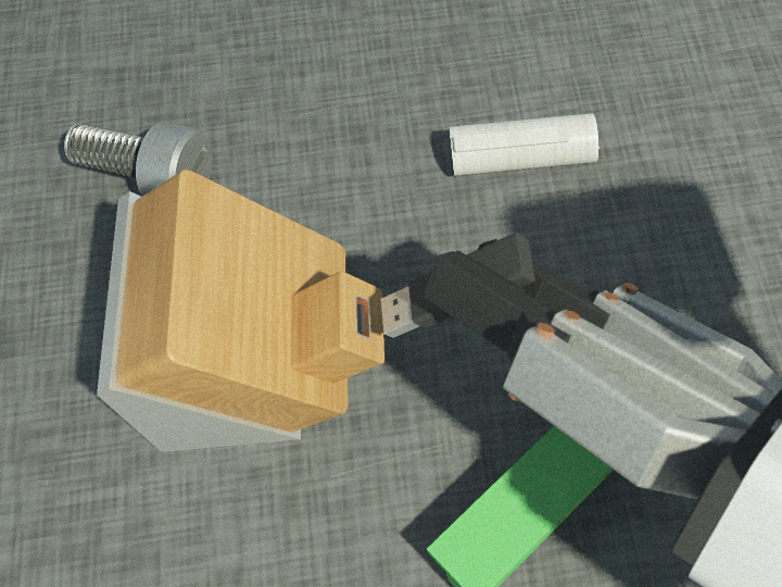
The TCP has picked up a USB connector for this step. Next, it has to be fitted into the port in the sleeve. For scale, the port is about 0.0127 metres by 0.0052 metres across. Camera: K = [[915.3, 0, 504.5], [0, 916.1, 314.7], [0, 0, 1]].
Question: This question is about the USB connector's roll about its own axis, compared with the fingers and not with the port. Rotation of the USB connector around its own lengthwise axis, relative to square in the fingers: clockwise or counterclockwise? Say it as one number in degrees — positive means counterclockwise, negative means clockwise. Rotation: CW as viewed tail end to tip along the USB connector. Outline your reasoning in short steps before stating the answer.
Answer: Across its tip, its midline runs from (385, 300) to (388, 336)
Square in the fingers, that would run from (379, 300) to (394, 336)
So it's rolled about 29° clockwise
Answer: -29
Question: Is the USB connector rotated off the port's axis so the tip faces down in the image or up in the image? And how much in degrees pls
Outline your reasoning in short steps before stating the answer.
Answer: Tip at (386, 318)
50 mm back along its center line: (523, 258)
If it were straight, that would be at (519, 259)
The difference has a component of 0.1 px down in the image
At about 3.61 px/mm, that's 0.1 / 3.61 = 0.0 mm
Its tail end leans asin(0.0 / 50) = 0° that way
Answer: 0°
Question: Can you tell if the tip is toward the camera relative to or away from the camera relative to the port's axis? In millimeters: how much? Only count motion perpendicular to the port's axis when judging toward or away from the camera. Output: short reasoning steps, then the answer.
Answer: Tip at (386, 318), port at (362, 316)
Gap along the axis ≈ 9.9 mm
Pushed straight in, it lands at (363, 328)
Its miss has a component of 4.6 px toward the camera
Scale that way ≈ 2.03 px/mm
Offset = 4.6 / 2.03 = 2.3 mm
Answer: 2.3 mm toward
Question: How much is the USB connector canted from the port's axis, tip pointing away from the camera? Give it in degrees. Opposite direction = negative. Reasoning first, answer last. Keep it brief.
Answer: If it were straight, the USB connector would be seen about 53° from end-on
It's seen about 56° from end-on
Its tail end leans 56 - 53 = 3° away from the camera, so its tip points toward the camera
Answer: -3
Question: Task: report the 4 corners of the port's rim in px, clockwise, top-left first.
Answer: (356, 296), (368, 301), (369, 337), (357, 332)
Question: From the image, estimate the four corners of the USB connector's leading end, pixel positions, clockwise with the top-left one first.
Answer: (380, 298), (389, 302), (393, 338), (383, 334)
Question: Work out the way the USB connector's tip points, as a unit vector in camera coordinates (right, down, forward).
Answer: [-0.82, 0.34, 0.46]
